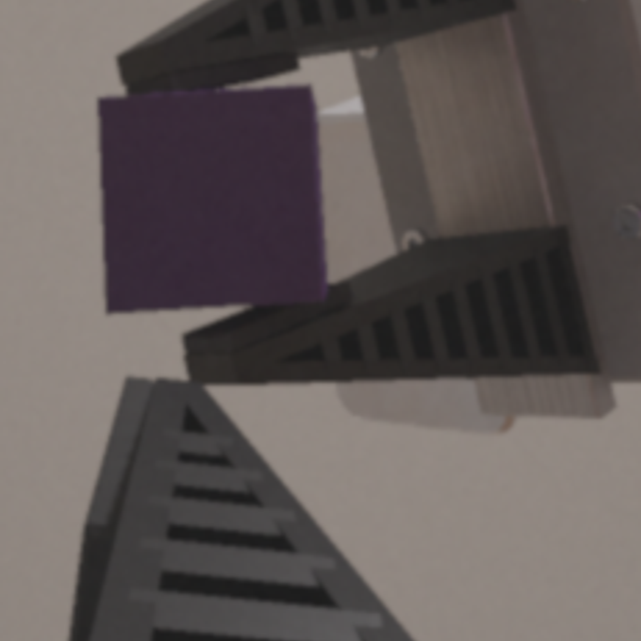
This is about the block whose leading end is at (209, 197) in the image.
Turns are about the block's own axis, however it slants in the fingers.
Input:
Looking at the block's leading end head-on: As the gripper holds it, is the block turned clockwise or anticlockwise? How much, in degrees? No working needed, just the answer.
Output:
clockwise, 9°
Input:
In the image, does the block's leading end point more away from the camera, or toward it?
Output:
toward
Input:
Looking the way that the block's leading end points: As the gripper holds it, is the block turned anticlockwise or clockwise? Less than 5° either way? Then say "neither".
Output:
anticlockwise
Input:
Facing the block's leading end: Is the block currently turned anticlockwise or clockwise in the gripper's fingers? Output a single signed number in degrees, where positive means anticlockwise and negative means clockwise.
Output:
-9
